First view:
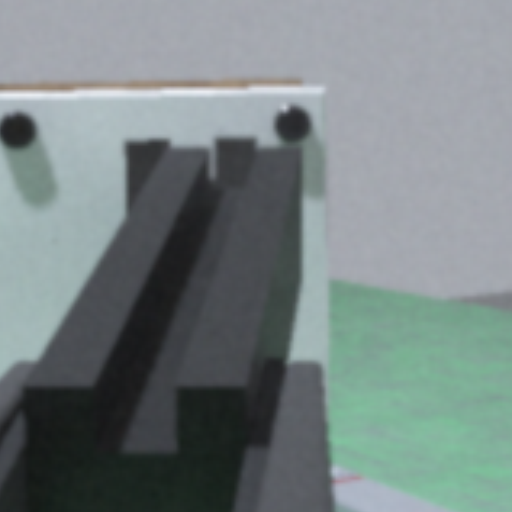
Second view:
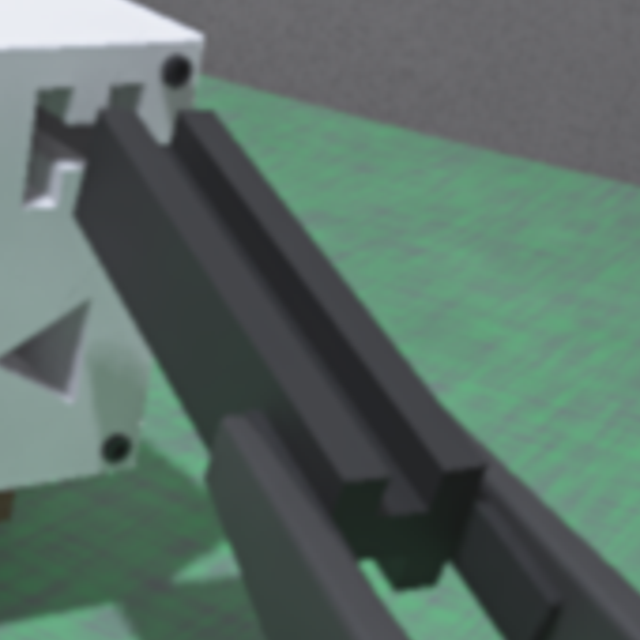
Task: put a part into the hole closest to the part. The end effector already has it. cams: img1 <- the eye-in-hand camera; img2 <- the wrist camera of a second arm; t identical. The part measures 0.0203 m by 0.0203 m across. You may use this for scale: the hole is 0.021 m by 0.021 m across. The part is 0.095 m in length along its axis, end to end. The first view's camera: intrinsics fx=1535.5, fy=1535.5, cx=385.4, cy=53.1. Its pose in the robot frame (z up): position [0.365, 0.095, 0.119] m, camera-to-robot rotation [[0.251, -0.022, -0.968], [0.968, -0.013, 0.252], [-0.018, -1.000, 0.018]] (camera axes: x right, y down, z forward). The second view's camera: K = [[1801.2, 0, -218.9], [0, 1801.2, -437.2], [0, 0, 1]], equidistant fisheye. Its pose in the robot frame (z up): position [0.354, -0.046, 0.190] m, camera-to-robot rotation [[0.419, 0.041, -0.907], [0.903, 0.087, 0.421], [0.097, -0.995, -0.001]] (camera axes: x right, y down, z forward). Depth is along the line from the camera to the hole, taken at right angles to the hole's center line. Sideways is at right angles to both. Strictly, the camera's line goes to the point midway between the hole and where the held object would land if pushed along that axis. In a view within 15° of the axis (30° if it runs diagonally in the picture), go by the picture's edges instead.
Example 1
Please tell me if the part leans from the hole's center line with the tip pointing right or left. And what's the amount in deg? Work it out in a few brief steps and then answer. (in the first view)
Tip at (236, 211)
50 mm back along its center line: (196, 323)
If it were straight, that would be at (274, 244)
The difference has a component of 76.3 px left
At about 8.3 px/mm, that's 76.3 / 8.3 = 9.2 mm
Its back end leans asin(9.2 / 50) = 11° that way, so its tip points right
Answer: Right, 11°
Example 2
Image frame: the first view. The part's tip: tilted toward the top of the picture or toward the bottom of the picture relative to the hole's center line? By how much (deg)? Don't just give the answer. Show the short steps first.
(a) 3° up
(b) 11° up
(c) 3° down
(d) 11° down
Tip at (236, 211)
50 mm back along its center line: (196, 323)
If it were straight, that would be at (274, 244)
The difference has a component of 79.0 px toward the bottom of the picture
At about 8.31 px/mm, that's 79.0 / 8.31 = 9.5 mm
Its back end leans asin(9.5 / 50) = 11° that way, so its tip points toward the top of the picture
Answer: b
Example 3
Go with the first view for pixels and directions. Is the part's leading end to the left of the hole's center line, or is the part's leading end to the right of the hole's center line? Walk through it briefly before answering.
Tip at (236, 211), hole at (193, 204)
Gap along the axis ≈ 8.9 mm
Pushed straight in, it lands at (231, 207)
Its miss has a component of 38.1 px right
Scale that way ≈ 6.35 px/mm
Offset = 38.1 / 6.35 = 6.0 mm
Answer: Right
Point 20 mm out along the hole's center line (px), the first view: (201, 215)
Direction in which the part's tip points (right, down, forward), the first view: [0.00, -0.17, 0.99]
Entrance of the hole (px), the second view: (84, 145)
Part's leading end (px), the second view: (142, 163)
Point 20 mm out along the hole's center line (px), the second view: (148, 184)
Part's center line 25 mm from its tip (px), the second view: (196, 243)
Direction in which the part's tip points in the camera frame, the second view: [-0.15, -0.20, 0.97]
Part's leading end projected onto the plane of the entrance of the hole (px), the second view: (114, 146)
